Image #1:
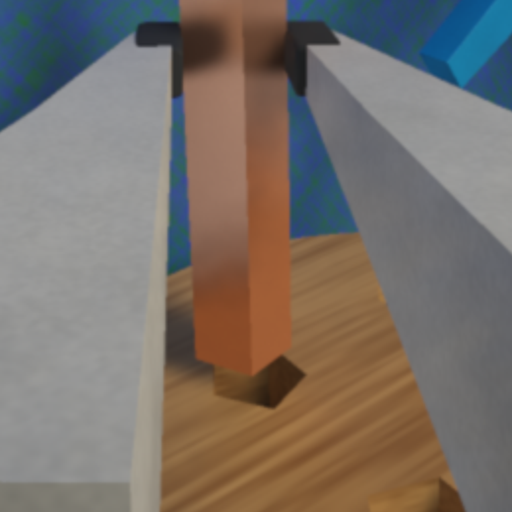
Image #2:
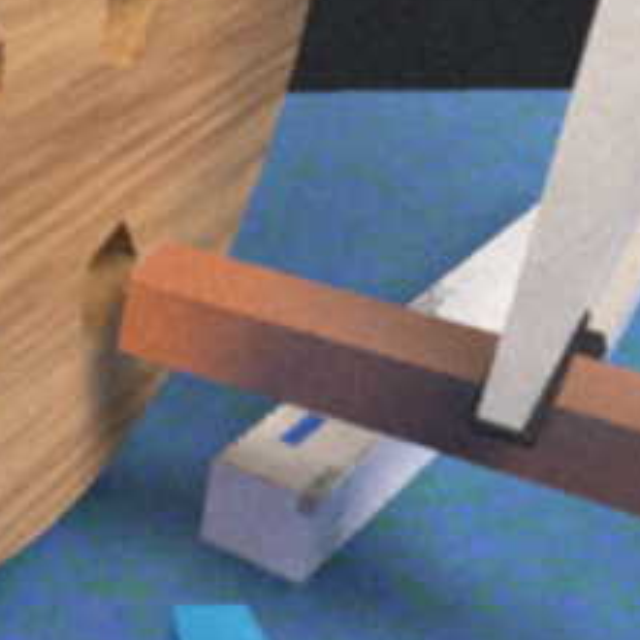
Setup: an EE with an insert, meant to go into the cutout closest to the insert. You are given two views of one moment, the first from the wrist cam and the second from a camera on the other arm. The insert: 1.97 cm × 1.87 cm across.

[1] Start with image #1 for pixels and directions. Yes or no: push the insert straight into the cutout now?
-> No. Roll the insert 7° counterclockwise, as seen from its back end. Shift the insert 2.8 mm right and 1.1 mm towards the camera. Then push it straight in.

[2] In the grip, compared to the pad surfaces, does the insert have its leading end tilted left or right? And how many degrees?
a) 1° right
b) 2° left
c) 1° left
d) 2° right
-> d
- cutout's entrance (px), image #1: (255, 374)
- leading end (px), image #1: (240, 342)
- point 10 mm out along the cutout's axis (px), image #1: (253, 331)
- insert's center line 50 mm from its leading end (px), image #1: (233, 113)
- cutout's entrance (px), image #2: (109, 280)
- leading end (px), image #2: (146, 301)
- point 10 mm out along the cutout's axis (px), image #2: (162, 296)
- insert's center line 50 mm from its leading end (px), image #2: (441, 390)
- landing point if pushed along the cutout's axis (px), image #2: (112, 291)
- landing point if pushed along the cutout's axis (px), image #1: (241, 370)

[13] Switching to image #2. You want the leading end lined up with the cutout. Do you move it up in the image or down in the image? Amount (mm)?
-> up, 1.5 mm

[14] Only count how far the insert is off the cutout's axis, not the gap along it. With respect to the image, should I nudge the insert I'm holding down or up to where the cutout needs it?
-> up
